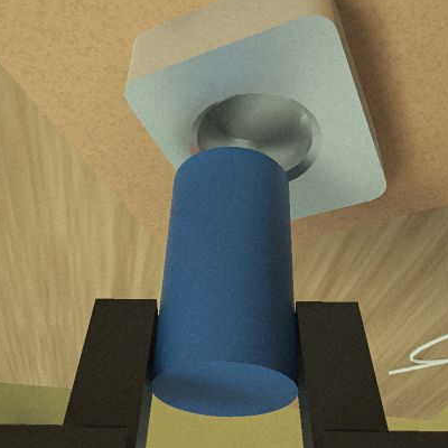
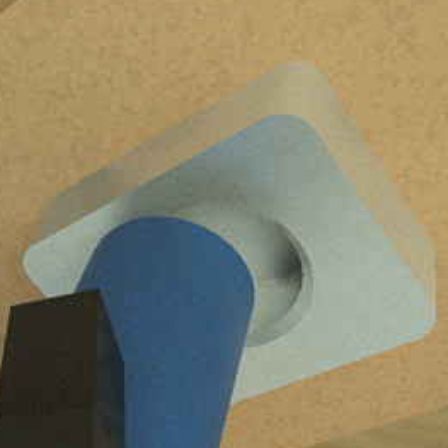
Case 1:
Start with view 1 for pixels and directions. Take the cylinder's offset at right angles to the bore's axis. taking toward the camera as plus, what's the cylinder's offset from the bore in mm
-5.5 mm

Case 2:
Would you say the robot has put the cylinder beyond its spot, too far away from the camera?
Yes

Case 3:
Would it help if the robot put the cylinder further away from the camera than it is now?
No

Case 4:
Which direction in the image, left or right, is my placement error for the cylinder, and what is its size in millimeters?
Left, 5.9 mm
